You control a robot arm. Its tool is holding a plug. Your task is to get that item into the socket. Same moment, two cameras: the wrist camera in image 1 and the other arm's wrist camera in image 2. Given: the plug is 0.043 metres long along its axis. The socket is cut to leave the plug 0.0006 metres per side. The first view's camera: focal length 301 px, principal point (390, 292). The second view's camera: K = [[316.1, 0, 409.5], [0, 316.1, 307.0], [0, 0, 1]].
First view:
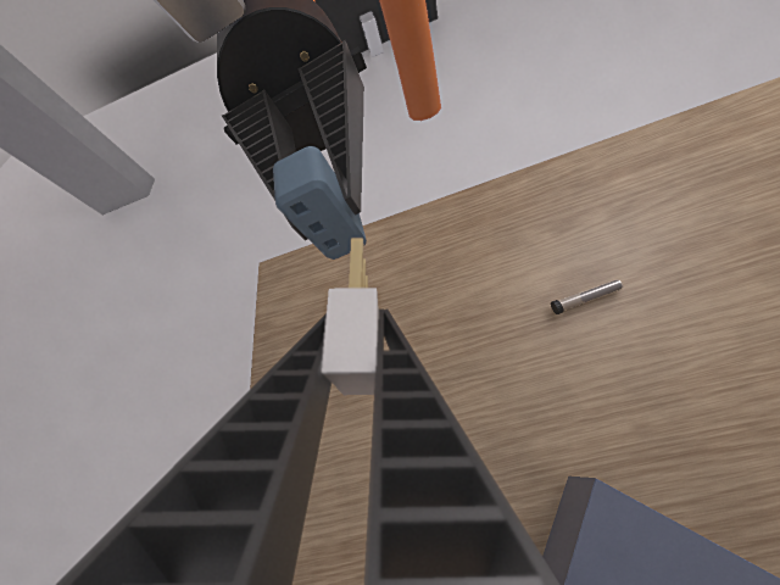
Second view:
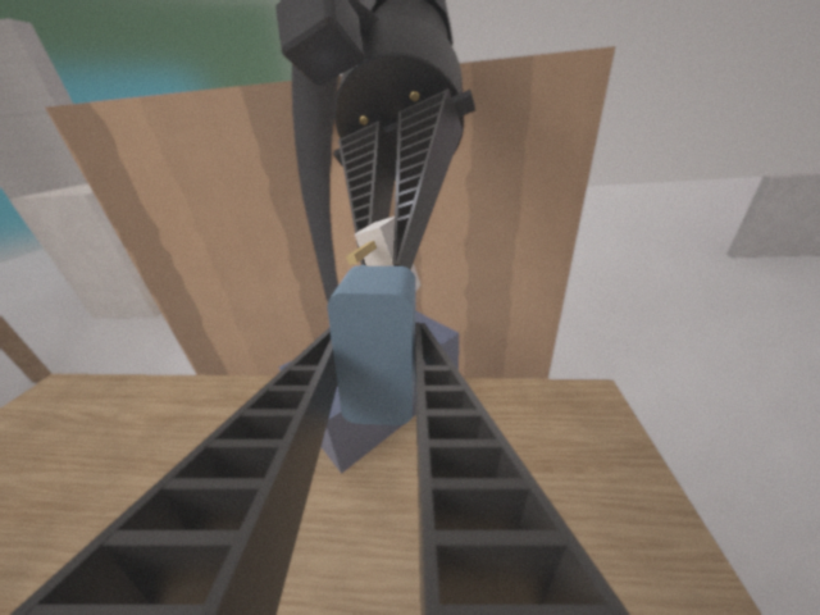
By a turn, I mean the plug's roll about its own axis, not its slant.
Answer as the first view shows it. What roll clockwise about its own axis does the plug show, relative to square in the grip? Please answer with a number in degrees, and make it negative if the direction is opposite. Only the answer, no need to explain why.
0
